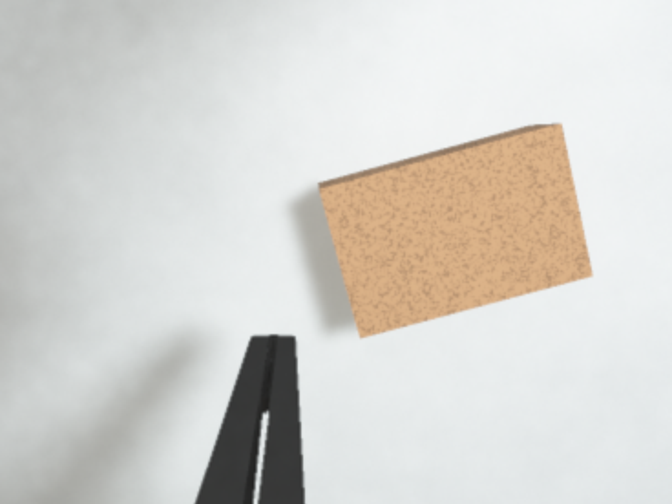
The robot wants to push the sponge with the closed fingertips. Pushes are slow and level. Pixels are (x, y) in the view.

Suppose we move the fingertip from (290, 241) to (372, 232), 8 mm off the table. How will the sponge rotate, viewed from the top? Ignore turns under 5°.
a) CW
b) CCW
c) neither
c
